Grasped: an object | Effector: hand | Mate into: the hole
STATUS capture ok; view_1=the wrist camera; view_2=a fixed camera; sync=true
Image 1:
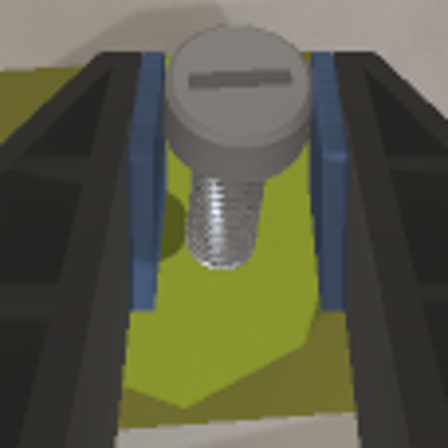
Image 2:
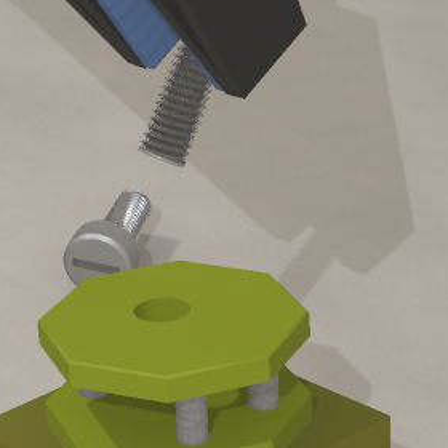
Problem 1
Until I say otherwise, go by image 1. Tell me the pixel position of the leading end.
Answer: [220, 240]

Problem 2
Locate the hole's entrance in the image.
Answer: [153, 224]

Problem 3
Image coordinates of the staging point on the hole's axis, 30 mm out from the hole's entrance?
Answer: [150, 202]

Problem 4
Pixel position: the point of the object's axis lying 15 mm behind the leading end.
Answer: [230, 160]

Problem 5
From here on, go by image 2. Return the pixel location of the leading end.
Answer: [161, 158]

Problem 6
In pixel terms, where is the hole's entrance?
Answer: [162, 309]

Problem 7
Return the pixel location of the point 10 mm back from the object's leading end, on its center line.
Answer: [184, 97]

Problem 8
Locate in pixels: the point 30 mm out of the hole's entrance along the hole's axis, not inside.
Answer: [150, 137]

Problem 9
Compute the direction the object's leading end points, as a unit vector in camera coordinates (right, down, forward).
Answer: [-0.36, 0.92, 0.18]

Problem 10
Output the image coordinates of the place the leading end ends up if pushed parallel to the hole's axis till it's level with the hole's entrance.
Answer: [172, 332]

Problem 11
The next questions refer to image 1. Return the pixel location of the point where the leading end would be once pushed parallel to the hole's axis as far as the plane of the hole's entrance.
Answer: [213, 257]

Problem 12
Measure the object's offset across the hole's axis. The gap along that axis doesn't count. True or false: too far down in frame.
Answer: True

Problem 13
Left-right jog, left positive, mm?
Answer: 7.9 mm

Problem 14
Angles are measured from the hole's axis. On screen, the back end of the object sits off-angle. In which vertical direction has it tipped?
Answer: Up

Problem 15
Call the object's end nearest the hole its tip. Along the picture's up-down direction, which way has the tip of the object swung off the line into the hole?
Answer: Downward
